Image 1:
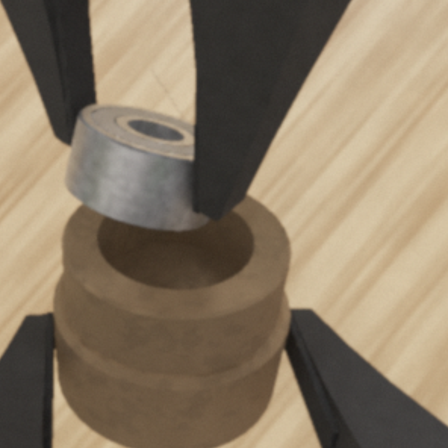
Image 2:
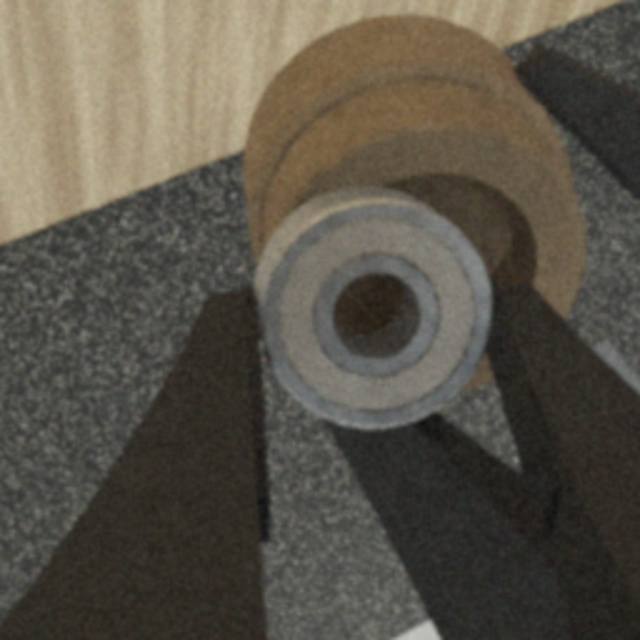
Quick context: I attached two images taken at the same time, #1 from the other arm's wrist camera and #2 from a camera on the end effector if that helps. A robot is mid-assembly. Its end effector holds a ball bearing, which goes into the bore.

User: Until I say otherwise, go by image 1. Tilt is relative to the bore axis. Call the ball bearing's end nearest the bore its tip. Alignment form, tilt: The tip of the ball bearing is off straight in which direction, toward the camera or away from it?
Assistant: The tip is off straight by 15° toward the camera.

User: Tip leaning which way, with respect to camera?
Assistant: Toward the camera.

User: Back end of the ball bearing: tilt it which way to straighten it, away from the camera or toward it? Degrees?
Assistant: Toward the camera, 15°

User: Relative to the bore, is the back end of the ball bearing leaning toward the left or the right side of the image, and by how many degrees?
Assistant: Toward the right side, 13 degrees

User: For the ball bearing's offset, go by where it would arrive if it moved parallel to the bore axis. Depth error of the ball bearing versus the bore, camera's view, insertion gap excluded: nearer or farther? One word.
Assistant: farther

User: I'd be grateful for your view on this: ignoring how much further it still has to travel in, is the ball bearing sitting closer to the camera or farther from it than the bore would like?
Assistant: farther

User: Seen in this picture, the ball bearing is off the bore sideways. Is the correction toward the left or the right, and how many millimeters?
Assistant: Toward the right, 5 mm
